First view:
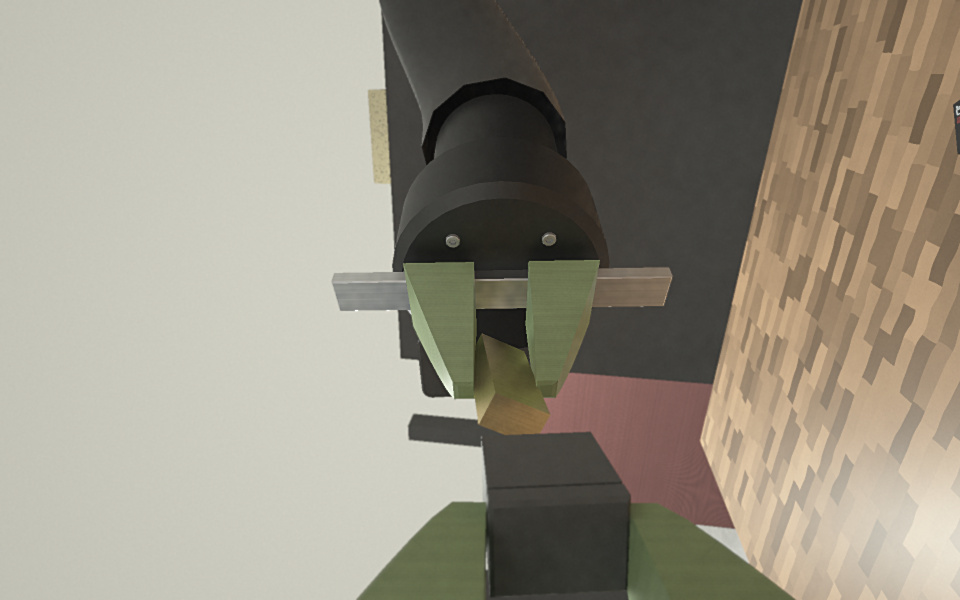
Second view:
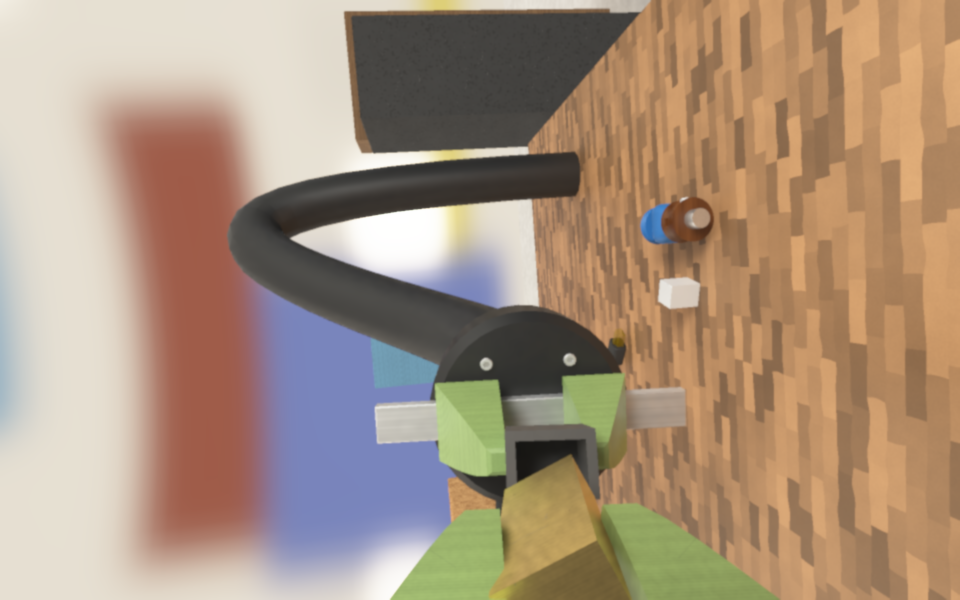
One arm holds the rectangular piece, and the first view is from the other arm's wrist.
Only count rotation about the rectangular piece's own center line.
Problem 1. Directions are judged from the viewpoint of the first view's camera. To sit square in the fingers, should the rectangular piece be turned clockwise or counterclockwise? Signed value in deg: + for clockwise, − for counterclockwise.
-27.0
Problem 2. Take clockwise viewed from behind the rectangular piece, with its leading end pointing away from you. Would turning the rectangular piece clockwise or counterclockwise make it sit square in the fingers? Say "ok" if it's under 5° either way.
Clockwise
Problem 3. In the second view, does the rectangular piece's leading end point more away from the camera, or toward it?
Away
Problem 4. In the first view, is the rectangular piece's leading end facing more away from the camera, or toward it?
Toward
